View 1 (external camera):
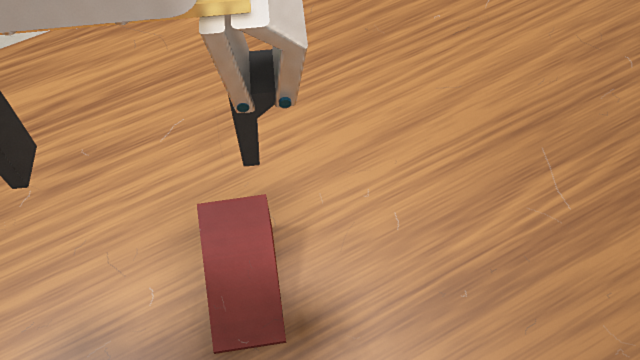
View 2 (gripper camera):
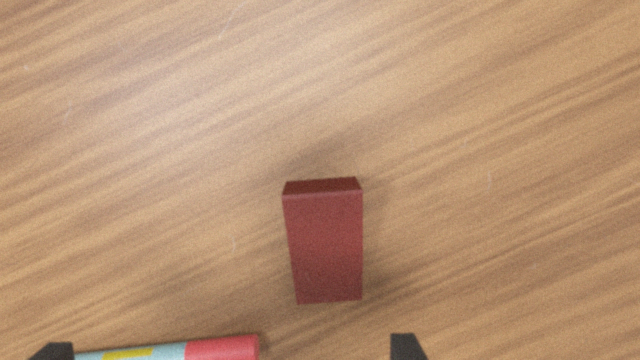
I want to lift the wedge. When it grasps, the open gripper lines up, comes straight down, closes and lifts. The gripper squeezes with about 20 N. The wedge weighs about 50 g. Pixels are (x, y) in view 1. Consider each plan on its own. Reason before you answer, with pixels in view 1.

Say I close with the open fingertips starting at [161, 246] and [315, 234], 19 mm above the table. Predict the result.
Way in: clear.
The fingers overlap it by 14 mm from their tips.
Width at the pads: 40 mm
Once gripped, the pads press on it about 5° from head-on.
Weight: about 50 g
Center of mass: [240, 260], 9 mm horizontally from the middle of where it's gripped
The pads can hold that.
Answer: It's held firmly, and lifts cleanly.

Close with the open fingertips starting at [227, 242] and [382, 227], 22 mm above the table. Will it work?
Way in: a finger hits the wedge at [212, 217].
Answer: No
